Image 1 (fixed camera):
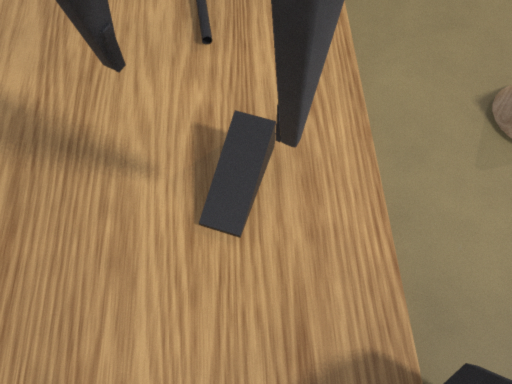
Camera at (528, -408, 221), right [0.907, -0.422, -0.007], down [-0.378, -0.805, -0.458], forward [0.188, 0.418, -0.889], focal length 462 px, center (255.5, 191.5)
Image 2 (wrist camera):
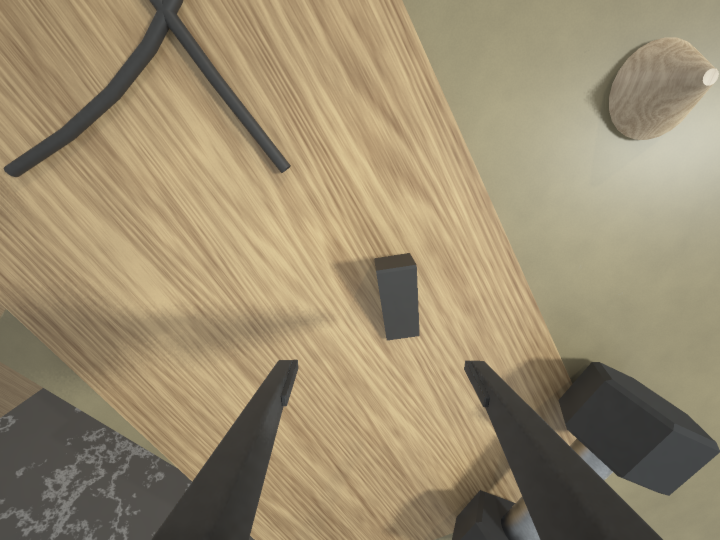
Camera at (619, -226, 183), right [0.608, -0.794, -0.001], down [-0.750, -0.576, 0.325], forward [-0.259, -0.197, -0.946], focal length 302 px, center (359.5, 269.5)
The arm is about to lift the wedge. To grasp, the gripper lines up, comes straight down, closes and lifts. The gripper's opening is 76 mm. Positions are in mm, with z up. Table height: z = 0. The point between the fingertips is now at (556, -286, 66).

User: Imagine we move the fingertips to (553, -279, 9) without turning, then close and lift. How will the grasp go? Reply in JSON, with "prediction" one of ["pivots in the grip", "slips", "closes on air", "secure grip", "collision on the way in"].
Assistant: {"prediction": "secure grip"}

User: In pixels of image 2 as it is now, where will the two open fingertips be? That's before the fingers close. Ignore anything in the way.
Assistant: (304, 306) and (423, 307)

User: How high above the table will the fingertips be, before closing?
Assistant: 9 mm
